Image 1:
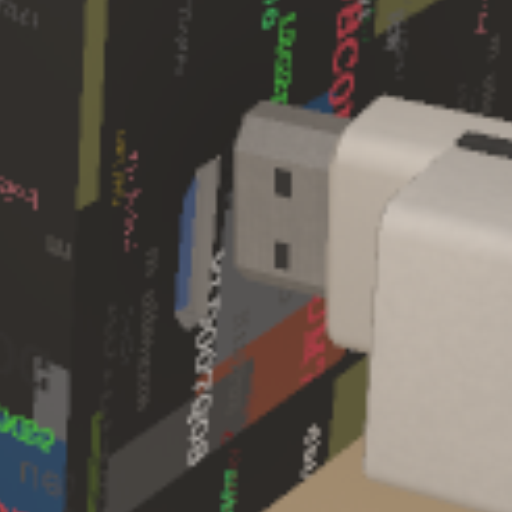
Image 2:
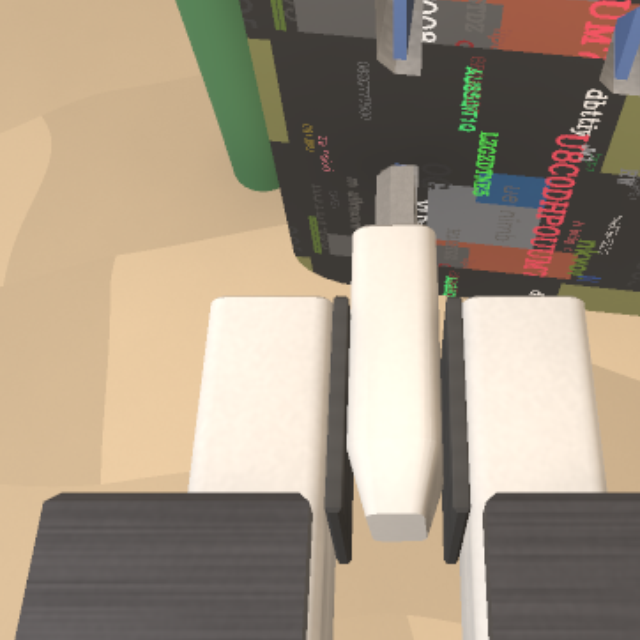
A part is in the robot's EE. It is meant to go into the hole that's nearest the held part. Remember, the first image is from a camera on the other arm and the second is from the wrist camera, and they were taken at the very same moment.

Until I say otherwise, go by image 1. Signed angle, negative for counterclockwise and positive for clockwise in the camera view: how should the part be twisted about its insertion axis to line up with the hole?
3°

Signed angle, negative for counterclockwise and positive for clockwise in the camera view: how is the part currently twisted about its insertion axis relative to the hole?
-3°

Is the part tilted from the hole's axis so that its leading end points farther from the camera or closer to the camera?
closer

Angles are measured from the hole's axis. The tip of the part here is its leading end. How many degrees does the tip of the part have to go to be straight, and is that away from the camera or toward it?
4°, away from the camera

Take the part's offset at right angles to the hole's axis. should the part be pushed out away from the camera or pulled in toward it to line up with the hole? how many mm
pushed out away from the camera, 2.9 mm

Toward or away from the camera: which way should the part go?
Away from the camera

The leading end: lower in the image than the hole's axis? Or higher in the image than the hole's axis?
higher

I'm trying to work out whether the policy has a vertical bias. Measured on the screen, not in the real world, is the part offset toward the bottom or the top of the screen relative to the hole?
Top
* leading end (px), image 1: (245, 194)
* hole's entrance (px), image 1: (196, 249)
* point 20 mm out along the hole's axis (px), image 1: (417, 333)
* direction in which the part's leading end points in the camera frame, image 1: [-0.84, -0.26, 0.48]
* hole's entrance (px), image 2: (399, 192)
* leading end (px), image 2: (397, 196)
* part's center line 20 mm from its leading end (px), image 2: (397, 348)
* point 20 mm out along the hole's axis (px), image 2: (380, 336)
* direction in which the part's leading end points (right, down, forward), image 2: [0.00, -0.82, 0.57]
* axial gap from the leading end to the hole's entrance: 0.39 cm
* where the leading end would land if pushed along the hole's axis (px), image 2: (401, 169)
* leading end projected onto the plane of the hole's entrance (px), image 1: (203, 179)
